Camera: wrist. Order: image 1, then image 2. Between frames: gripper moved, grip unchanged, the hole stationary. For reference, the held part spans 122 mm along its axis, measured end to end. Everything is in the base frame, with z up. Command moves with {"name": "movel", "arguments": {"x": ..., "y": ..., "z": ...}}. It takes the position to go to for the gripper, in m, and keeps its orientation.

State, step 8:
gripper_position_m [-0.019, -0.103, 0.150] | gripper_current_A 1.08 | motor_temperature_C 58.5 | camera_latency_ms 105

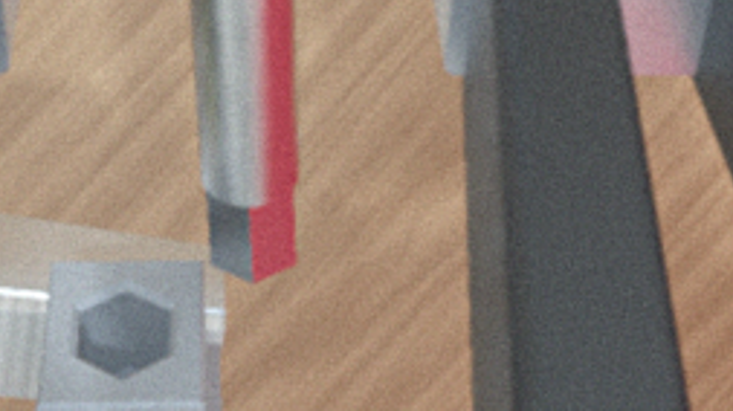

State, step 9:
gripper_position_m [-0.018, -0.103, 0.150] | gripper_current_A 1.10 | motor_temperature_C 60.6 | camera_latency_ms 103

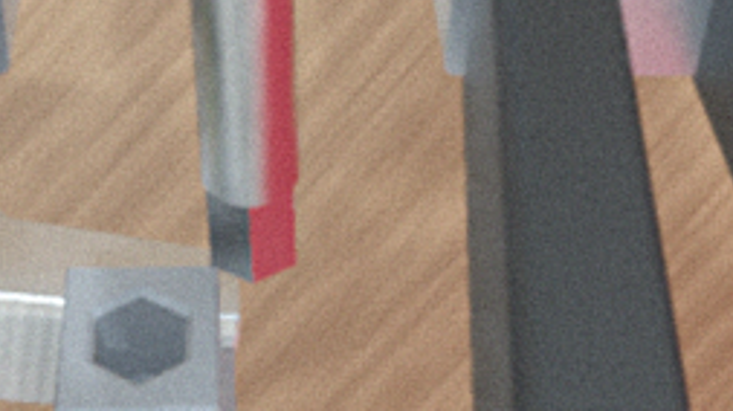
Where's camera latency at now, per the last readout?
103 ms
